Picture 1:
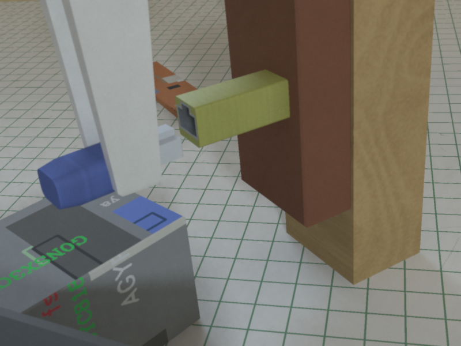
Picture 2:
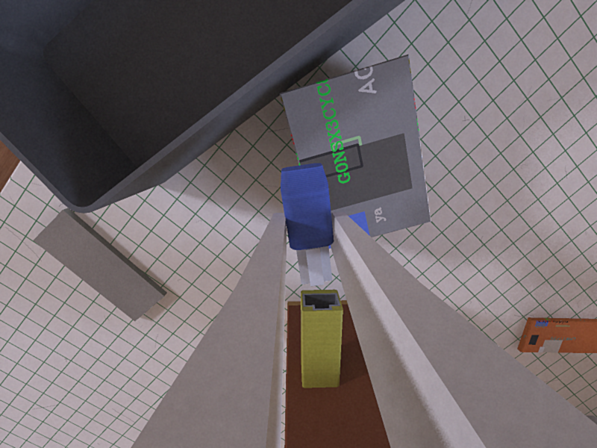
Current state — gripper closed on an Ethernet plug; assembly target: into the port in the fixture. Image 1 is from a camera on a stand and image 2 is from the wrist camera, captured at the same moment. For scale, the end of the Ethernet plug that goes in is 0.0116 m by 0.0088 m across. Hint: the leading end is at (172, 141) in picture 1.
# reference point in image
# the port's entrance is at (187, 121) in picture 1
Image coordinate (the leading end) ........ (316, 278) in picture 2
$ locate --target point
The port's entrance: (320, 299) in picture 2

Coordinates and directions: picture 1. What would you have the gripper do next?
Tilt the Ethernet plug's tail end 2° up in the image and 7° farther from the camera, pivoting on its leading end. Move the Ethernet plug 4.6 mm up in the image and 0.7 mm closer to the camera. Then guide it straight in.
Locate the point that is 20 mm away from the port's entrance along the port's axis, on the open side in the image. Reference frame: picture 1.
(130, 139)
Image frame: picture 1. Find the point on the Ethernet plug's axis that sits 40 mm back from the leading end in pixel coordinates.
(56, 185)
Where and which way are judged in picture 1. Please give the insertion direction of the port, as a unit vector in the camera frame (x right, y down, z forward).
[0.86, -0.31, 0.41]
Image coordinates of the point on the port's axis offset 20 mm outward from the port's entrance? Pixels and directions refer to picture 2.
(321, 250)
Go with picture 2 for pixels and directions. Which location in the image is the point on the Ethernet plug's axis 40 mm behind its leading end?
(302, 174)
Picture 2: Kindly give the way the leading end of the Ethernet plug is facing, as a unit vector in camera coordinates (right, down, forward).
[0.14, 0.94, 0.33]
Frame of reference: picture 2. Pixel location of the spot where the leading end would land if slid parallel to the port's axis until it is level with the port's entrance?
(315, 293)
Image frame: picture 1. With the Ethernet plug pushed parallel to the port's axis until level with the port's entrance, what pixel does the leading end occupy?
(190, 135)
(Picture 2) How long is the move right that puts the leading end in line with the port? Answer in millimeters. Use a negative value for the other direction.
1.9
